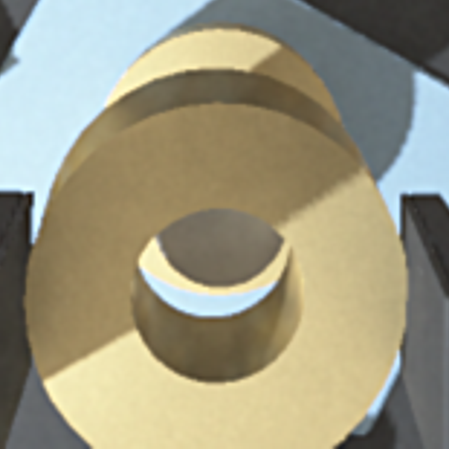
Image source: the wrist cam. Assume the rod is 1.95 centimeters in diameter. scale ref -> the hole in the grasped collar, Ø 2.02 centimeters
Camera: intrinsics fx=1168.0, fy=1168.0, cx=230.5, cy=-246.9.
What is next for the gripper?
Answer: Tilt the grasped collar's back end 2 deg left and 7 deg up in the image, pivoting on its leading end. Move the grasped collar 1 mm right. Then slide it straight on.
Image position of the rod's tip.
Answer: [220, 215]
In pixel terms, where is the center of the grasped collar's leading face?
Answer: [213, 238]
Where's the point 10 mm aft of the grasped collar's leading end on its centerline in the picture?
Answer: [215, 270]
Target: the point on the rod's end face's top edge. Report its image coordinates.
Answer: [220, 144]
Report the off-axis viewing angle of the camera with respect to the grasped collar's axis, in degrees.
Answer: 22
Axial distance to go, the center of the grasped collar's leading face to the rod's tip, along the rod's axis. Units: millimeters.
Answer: Unclear when looking along the axis: roughly 3 to 22 mm. A side view would help.
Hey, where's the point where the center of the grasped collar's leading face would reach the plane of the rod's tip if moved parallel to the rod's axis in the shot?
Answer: [213, 213]
